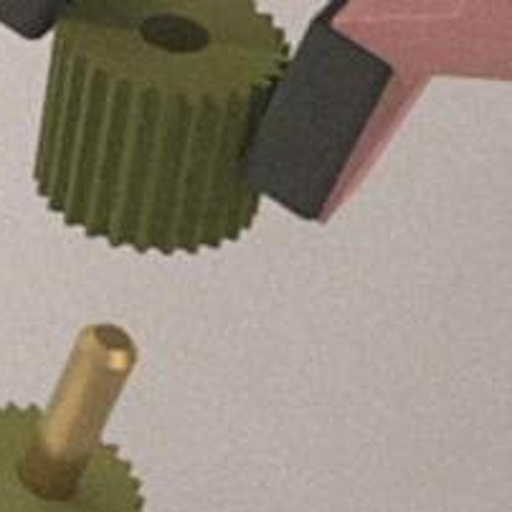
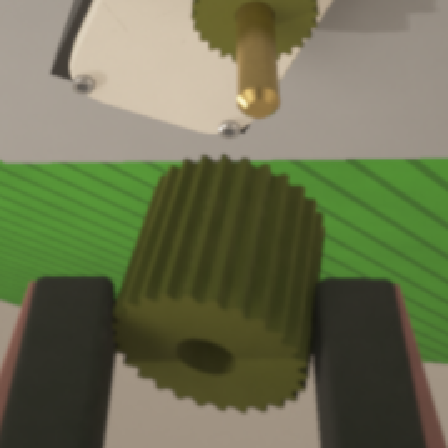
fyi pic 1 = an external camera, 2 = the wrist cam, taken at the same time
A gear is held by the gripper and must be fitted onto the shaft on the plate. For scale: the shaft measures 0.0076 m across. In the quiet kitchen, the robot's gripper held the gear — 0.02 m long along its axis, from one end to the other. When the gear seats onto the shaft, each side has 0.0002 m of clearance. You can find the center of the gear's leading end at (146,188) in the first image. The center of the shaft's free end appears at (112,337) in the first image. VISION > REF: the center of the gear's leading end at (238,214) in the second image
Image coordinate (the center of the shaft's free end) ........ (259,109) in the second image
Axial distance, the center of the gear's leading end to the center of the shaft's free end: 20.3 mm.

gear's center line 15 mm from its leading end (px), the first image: (167,73)
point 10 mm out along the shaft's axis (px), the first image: (141,275)
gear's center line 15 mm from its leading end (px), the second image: (214,316)
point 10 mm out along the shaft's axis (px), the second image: (261,157)
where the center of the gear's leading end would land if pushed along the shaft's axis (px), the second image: (237,107)
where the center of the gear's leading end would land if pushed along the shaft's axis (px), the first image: (87,318)
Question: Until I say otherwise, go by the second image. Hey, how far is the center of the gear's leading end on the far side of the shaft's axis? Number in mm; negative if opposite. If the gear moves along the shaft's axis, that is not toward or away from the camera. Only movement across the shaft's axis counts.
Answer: -0.5
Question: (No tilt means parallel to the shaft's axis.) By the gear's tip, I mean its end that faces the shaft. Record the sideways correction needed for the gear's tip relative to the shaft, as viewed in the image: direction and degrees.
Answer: Left, 12.1°
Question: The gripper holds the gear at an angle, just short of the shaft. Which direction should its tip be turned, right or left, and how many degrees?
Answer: Left, 12.1 degrees
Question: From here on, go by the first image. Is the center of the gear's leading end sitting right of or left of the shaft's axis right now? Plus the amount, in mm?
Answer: left, 3.6 mm
